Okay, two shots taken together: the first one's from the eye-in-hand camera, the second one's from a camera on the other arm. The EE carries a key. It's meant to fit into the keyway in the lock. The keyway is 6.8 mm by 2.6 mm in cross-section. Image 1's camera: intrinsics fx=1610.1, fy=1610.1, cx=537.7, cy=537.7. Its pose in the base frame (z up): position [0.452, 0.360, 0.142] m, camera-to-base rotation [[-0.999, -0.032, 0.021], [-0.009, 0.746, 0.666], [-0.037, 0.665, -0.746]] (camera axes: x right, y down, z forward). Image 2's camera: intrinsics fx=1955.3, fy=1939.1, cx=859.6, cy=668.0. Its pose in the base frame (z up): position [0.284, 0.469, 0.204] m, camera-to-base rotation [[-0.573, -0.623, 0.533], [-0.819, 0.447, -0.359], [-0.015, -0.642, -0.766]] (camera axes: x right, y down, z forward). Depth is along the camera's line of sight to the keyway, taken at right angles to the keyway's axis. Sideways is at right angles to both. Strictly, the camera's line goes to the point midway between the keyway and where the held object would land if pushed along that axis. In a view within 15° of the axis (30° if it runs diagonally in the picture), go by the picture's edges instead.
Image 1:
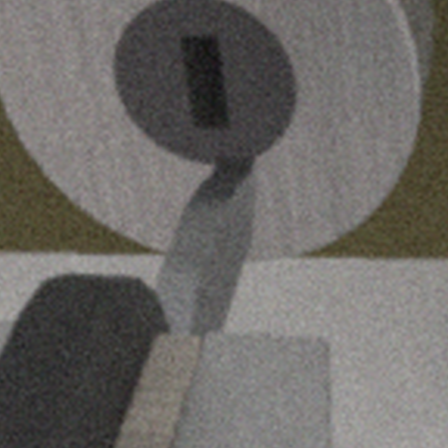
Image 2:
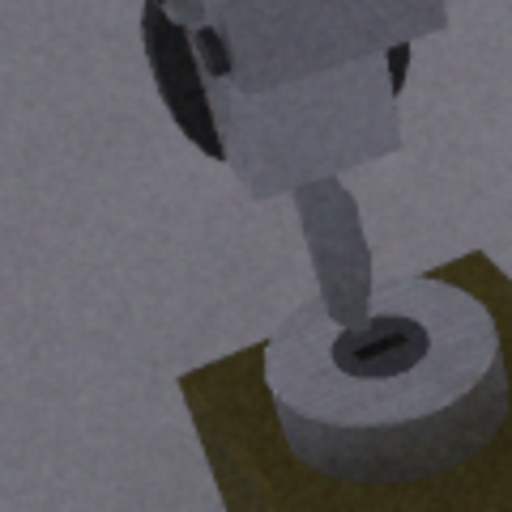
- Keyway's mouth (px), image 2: (380, 346)
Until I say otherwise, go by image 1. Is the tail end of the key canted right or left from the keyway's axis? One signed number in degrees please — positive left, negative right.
0
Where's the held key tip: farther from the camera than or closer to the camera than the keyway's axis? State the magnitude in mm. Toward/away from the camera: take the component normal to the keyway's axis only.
Farther, 1.1 mm
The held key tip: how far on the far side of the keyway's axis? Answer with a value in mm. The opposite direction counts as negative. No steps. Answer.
1.1
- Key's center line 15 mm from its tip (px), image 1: (193, 295)
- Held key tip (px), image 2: (360, 325)
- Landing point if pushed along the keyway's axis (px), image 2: (372, 368)
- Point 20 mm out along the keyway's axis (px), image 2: (347, 220)
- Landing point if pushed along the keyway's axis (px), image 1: (256, 120)
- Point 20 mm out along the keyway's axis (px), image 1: (141, 235)
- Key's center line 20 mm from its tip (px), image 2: (323, 193)
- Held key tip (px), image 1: (238, 170)
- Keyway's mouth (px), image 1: (205, 82)
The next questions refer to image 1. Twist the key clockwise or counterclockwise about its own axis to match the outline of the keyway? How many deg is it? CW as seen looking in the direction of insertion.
Counterclockwise, 3°
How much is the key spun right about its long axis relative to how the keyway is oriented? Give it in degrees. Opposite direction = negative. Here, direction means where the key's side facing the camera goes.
3
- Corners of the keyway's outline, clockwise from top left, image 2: (352, 351), (399, 331), (409, 341), (361, 362)
